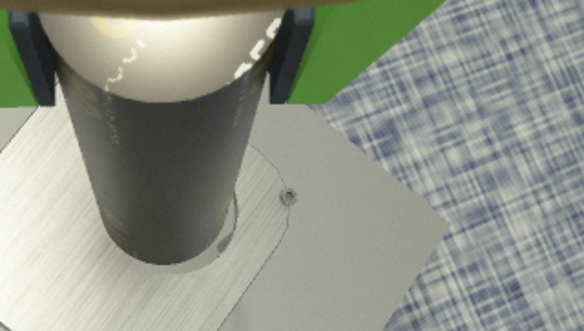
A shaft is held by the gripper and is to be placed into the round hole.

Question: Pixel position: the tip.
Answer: [163, 200]
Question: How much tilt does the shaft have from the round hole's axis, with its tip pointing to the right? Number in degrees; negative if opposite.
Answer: 15
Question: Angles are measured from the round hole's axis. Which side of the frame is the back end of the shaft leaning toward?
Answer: Left
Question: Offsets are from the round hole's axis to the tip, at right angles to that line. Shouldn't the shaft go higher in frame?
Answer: Yes
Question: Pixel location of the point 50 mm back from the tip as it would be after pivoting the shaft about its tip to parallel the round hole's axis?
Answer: [227, 128]
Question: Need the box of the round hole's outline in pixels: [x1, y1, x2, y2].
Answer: [102, 137, 237, 274]
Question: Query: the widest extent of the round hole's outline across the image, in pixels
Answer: 141 px
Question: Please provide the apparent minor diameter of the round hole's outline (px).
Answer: 130 px
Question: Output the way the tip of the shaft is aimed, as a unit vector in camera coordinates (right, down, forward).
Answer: [0.00, 0.07, 1.00]
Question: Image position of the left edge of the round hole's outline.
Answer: [102, 199]
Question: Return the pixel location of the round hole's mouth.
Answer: [171, 205]
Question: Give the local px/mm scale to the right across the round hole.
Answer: 3.8
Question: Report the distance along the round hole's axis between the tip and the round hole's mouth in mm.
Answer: 12.7 mm
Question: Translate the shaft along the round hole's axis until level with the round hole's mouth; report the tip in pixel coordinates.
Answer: [151, 215]
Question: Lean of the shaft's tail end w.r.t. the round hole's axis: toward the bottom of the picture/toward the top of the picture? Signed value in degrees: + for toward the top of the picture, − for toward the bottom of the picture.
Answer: -5
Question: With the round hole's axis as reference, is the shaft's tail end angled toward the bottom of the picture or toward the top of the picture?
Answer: Down
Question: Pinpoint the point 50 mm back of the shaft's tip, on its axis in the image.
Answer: [163, 145]
